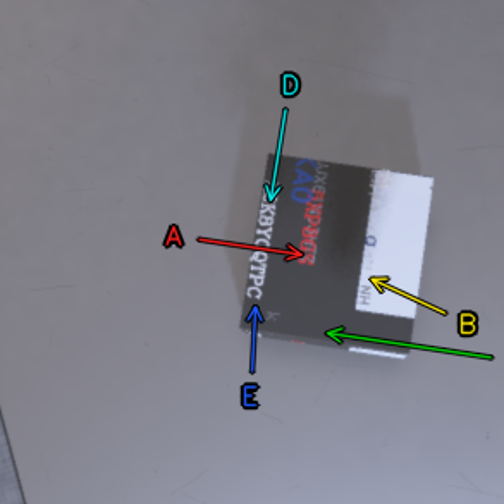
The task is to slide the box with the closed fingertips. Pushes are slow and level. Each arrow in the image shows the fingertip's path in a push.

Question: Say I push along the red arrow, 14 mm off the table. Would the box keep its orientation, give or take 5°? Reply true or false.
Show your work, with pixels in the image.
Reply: The push goes from (199, 239) to (301, 254).
In the image, it goes mostly right.
The center of mass is at (337, 258).
The push's line passes through the center of mass.
Pushing right, through the center of mass, slides it with almost no turn.
Answer: true
